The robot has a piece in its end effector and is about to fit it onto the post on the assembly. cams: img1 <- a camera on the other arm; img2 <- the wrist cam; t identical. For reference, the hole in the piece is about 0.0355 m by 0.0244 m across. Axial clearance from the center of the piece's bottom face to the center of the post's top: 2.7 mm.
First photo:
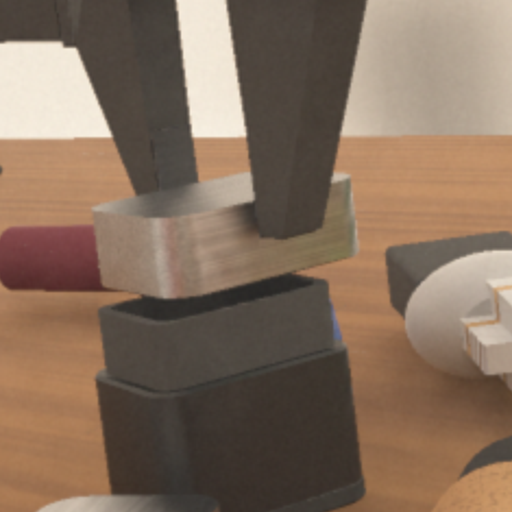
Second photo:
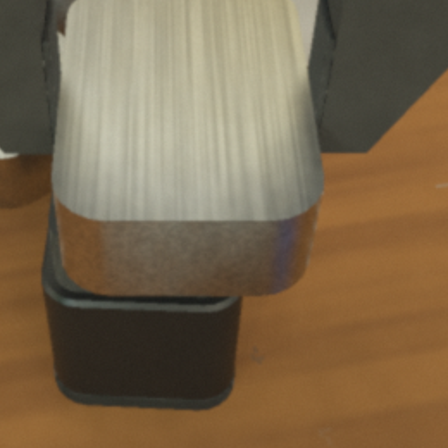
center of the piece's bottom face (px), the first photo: [230, 268]
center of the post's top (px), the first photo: [212, 295]
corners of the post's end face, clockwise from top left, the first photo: [90, 309], [261, 267], [336, 281], [157, 327]
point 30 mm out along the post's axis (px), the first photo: [190, 118]
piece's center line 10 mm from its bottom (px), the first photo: [223, 211]
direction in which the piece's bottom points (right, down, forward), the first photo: [0.12, 0.99, 0.12]
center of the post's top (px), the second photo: [146, 142]
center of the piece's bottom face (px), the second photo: [181, 167]
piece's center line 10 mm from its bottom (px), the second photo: [183, 109]
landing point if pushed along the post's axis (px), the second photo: [181, 182]
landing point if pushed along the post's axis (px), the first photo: [232, 283]
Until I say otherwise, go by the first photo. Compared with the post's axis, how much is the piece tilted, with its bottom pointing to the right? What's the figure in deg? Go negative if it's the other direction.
0
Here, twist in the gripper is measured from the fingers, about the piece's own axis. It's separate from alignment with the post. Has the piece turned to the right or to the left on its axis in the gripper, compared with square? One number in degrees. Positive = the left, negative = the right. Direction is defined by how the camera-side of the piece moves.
0
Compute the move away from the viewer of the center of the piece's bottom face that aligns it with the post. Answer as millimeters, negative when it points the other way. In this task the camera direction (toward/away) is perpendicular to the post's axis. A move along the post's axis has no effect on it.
-7.6
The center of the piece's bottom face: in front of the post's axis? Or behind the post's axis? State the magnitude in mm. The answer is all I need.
7.6 mm behind
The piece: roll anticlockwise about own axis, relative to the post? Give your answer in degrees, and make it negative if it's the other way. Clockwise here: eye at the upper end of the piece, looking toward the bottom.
2
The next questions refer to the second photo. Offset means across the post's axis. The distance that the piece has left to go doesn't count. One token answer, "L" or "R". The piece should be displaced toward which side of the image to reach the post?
L
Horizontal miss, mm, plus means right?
4.6 mm
